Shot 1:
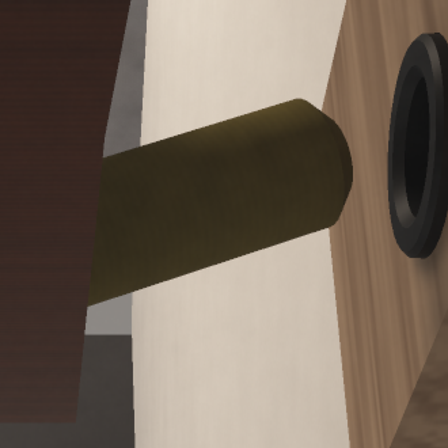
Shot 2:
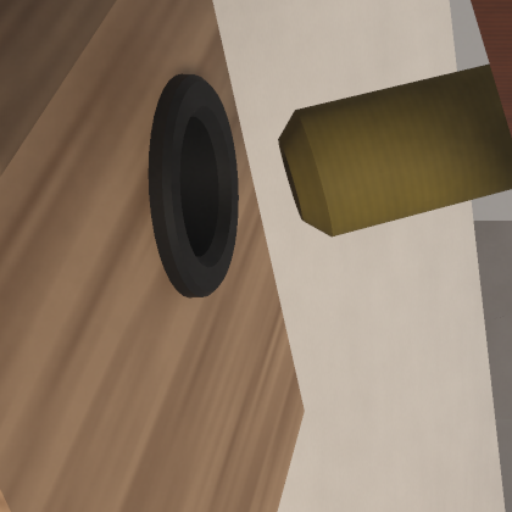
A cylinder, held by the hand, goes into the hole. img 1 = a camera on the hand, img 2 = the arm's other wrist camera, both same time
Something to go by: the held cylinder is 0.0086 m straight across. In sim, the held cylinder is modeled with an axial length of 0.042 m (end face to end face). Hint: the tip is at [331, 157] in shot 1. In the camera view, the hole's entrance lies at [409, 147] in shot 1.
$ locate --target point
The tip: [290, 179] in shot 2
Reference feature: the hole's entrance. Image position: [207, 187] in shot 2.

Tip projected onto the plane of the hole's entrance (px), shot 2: [210, 179]
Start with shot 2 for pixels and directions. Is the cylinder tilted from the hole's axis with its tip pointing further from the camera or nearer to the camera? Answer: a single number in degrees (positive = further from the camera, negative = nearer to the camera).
-17.9
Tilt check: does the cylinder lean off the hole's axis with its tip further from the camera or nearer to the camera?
Nearer
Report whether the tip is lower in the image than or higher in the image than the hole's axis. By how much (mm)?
Higher, 0.5 mm
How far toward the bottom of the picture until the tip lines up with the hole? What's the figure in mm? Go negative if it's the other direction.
0.5
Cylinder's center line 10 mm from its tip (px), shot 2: [436, 143]
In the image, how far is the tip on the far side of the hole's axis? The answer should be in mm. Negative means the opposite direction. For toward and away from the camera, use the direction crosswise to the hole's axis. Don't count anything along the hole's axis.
0.7
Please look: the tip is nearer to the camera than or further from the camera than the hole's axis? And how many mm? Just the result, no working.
Further, 0.7 mm
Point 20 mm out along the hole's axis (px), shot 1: [109, 148]
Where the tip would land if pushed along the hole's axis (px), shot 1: [411, 157]
